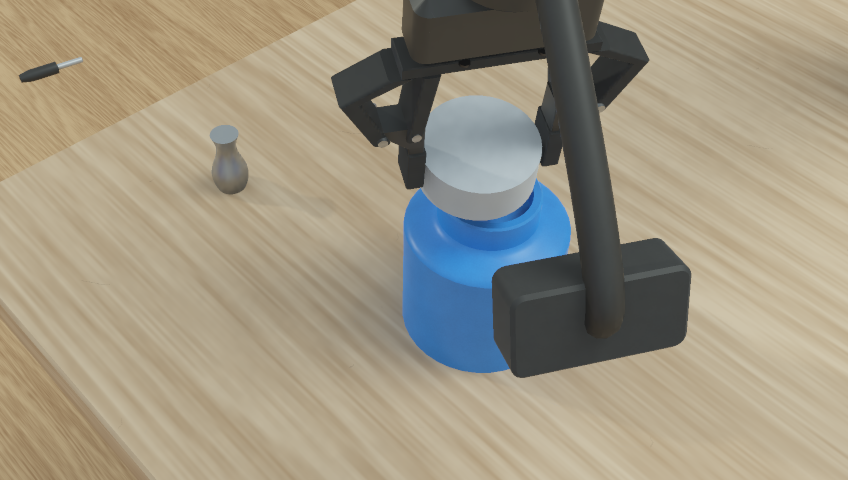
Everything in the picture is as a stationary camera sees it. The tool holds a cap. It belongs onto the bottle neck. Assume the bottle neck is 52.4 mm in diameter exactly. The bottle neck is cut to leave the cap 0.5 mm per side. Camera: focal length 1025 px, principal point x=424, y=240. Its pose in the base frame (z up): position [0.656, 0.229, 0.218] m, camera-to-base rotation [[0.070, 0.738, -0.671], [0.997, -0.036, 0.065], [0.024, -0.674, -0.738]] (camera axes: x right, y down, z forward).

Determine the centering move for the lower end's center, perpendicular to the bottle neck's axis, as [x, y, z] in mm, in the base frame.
[1.3, 8.0, 0.0]

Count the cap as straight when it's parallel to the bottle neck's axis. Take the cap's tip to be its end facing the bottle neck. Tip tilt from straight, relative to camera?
9° away from the camera.

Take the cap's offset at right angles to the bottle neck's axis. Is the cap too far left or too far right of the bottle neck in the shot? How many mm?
Left, 8.1 mm

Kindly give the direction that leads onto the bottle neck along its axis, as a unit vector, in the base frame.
[0.00, 0.00, -1.00]

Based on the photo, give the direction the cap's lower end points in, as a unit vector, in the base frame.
[-0.16, -0.02, -0.99]

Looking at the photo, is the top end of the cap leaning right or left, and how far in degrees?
Right, 3°

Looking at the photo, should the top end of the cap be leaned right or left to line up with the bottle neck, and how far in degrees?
Left, 3°

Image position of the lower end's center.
x=475, y=171

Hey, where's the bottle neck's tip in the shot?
x=490, y=191

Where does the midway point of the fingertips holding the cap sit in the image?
x=478, y=162

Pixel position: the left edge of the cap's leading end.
x=416, y=164

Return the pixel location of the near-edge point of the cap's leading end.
x=470, y=220

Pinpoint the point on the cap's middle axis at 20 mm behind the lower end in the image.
x=479, y=145

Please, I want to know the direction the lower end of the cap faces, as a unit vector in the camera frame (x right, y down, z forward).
[-0.05, 0.54, 0.84]

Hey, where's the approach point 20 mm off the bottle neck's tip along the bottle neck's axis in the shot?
x=493, y=162
